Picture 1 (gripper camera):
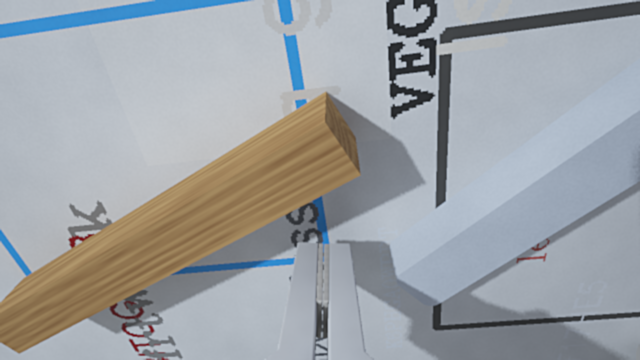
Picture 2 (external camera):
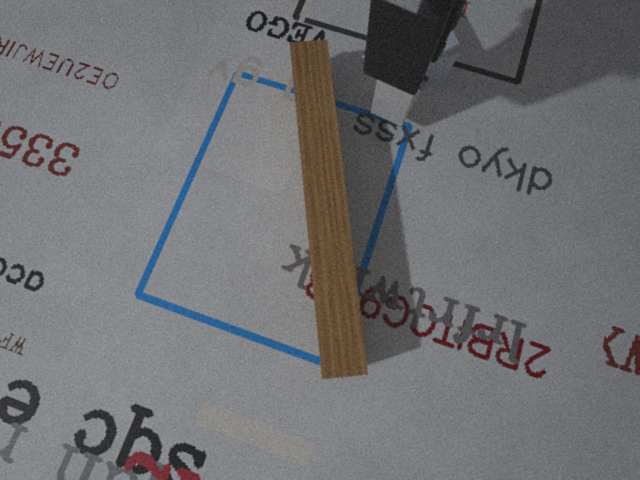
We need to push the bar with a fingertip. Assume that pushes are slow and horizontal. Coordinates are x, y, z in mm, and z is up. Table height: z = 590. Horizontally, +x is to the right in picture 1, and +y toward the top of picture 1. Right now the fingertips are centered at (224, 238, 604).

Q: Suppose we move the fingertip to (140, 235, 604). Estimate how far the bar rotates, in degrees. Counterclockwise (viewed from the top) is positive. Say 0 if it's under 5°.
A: -8

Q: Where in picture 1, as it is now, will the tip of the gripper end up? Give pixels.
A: (90, 262)

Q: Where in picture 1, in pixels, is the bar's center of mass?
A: (154, 238)

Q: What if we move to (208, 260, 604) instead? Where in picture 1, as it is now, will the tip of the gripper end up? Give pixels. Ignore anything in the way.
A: (273, 208)

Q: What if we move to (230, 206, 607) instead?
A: (337, 327)
